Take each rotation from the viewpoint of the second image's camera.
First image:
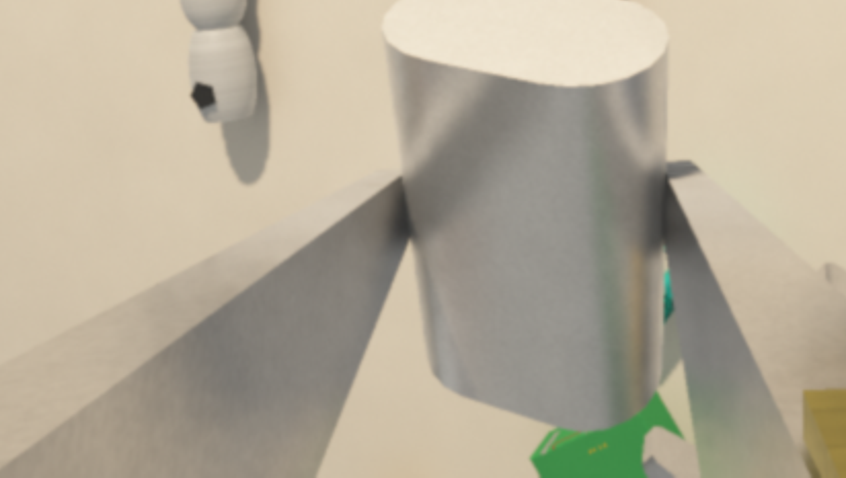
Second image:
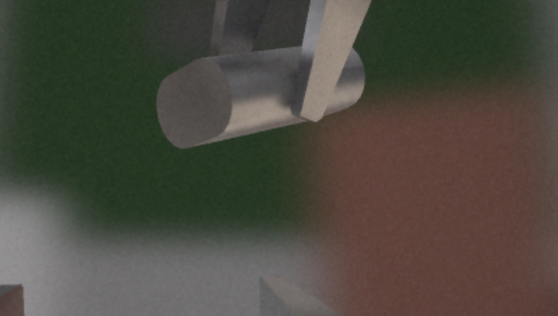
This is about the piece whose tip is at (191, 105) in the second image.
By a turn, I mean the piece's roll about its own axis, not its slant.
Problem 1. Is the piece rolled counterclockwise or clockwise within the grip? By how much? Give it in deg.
Counterclockwise, 23 degrees
